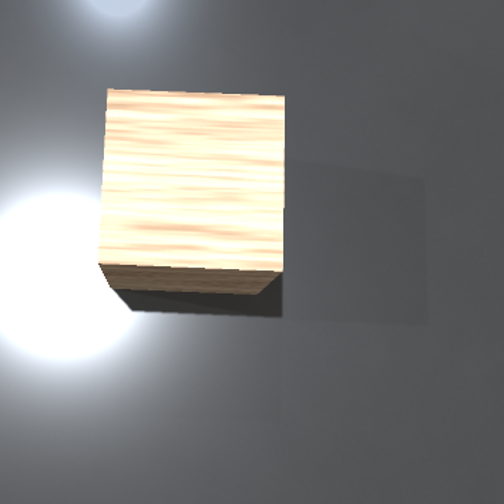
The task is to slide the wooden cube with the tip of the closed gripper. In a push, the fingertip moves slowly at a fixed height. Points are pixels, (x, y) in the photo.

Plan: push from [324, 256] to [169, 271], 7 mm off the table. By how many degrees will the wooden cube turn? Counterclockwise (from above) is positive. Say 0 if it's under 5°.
-41
